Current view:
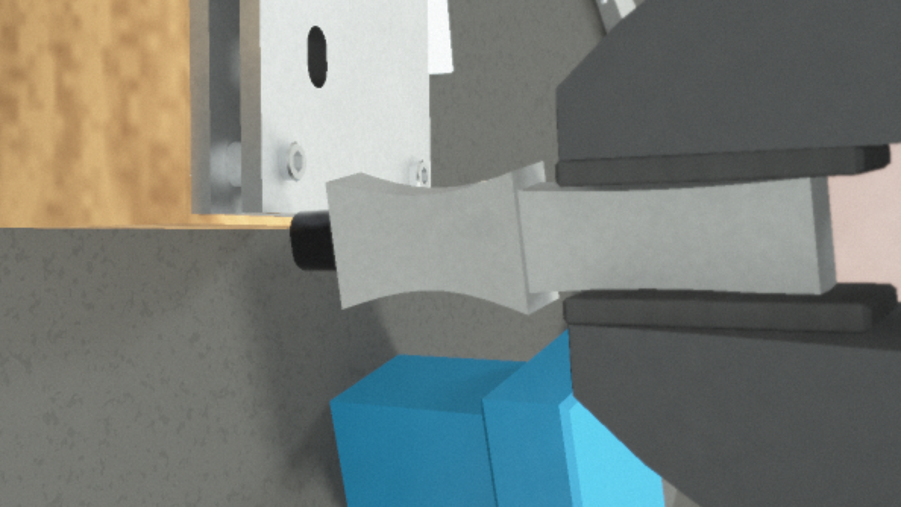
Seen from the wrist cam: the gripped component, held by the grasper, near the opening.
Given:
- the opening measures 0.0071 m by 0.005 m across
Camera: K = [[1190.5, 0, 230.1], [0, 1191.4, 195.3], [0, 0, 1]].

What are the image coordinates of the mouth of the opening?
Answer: [317, 56]
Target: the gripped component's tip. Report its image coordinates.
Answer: [302, 240]
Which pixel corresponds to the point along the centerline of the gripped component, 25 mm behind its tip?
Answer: [517, 237]
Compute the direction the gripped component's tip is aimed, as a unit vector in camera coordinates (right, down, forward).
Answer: [-0.76, 0.04, 0.65]
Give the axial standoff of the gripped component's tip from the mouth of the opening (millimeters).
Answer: 2
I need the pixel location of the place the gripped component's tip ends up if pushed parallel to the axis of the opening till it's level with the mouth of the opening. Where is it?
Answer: [289, 240]
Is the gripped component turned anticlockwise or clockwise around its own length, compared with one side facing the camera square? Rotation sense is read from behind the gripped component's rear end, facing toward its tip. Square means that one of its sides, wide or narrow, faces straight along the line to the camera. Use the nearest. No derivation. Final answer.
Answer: Anticlockwise
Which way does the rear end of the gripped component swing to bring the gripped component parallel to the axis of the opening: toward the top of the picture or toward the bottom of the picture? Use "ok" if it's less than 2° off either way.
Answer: ok
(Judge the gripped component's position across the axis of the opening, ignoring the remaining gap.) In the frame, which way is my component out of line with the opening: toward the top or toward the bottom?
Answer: bottom
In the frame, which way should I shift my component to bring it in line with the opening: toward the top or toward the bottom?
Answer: top
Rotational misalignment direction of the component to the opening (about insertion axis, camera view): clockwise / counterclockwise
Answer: counterclockwise
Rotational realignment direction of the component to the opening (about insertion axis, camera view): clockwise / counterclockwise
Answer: clockwise
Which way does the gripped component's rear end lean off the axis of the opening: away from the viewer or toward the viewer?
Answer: Toward
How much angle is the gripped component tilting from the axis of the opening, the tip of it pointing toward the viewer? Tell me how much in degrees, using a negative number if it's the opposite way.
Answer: -9
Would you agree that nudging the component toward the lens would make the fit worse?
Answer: Yes
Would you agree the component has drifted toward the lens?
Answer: Yes
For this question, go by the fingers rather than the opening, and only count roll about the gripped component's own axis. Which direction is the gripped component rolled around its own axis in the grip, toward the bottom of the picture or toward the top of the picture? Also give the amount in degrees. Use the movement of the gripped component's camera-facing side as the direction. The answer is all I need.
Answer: 6° down
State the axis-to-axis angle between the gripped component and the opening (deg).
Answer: 10
